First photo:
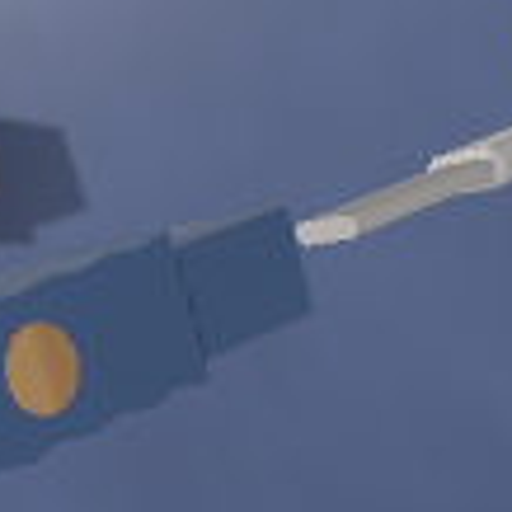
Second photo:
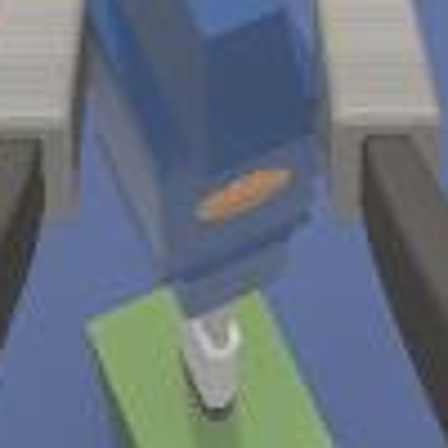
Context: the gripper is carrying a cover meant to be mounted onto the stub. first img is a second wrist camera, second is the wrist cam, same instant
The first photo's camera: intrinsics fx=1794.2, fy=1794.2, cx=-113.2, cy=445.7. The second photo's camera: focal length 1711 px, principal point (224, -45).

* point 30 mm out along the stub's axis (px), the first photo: (133, 310)
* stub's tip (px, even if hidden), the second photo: (211, 264)
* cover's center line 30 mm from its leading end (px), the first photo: (34, 355)
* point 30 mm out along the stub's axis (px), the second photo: (213, 184)
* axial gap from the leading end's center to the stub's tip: 12.8 mm

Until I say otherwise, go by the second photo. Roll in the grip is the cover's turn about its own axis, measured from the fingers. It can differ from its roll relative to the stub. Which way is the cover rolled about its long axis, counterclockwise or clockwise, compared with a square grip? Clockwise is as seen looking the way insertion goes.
counterclockwise
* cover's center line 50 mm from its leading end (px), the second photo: (204, 50)
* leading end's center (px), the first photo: (240, 269)
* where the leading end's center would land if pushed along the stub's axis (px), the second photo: (201, 256)
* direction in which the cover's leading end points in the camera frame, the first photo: [0.77, -0.33, 0.54]
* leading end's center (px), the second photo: (201, 224)
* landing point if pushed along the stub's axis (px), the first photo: (318, 237)

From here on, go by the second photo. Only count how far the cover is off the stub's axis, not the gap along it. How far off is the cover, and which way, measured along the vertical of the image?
1.0 mm toward the top

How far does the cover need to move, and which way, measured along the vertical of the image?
1.0 mm toward the bottom
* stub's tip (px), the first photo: (325, 230)

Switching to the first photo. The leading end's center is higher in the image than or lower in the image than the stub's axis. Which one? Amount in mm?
lower, 0.3 mm
